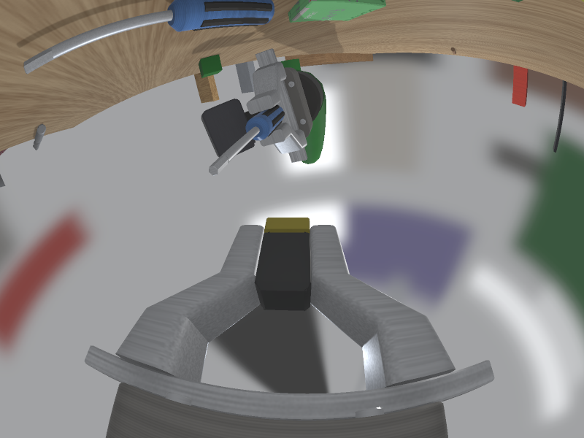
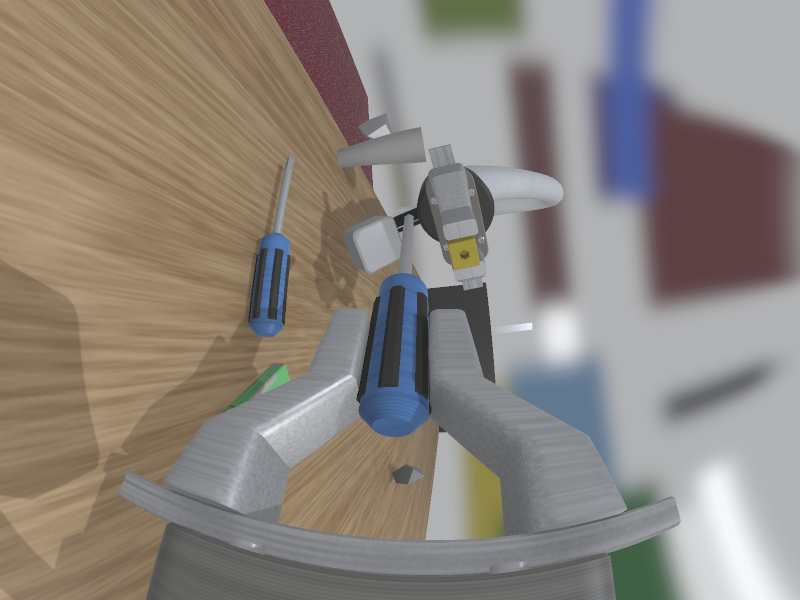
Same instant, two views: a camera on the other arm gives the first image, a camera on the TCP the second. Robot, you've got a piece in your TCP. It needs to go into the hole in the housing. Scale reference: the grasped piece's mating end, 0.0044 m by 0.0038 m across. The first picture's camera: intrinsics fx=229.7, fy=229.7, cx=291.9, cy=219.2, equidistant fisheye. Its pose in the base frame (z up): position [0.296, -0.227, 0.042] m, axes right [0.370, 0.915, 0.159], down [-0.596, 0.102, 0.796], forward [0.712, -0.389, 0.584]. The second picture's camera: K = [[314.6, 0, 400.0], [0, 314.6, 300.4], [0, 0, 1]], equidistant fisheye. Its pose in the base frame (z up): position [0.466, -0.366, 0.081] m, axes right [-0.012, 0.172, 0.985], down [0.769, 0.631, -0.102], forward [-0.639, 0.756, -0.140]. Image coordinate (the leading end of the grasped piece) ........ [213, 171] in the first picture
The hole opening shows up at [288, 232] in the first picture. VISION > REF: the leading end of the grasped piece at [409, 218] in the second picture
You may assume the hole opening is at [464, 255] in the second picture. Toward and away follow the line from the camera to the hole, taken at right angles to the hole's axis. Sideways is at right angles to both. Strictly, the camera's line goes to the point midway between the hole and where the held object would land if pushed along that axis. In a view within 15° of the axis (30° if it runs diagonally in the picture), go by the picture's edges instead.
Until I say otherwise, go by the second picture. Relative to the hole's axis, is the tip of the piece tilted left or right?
left

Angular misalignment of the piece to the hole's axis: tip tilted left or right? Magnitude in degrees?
2.3° left

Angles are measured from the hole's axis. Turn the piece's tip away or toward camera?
away

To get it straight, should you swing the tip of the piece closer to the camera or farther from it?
farther

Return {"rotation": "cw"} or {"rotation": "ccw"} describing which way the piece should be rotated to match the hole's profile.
{"rotation": "ccw"}

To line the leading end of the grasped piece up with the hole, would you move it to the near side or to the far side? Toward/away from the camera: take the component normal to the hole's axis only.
far side

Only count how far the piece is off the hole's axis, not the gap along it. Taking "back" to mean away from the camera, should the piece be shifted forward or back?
back

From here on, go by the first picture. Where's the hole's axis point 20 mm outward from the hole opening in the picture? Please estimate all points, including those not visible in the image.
[291, 200]

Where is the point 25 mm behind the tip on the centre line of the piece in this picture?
[237, 146]

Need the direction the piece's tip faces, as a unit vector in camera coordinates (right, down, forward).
[-0.17, 0.61, -0.77]

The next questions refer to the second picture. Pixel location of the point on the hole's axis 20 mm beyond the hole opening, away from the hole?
[467, 272]

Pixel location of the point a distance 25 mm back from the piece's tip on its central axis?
[407, 245]

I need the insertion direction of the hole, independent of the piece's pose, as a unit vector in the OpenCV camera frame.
[0.10, -0.52, 0.85]

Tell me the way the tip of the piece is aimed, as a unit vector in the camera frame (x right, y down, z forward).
[0.05, -0.62, 0.78]

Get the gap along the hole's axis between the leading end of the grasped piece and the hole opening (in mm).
11.0

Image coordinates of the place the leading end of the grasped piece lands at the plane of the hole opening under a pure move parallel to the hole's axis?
[411, 211]

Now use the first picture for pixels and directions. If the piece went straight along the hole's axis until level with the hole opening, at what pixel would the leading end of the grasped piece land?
[202, 186]
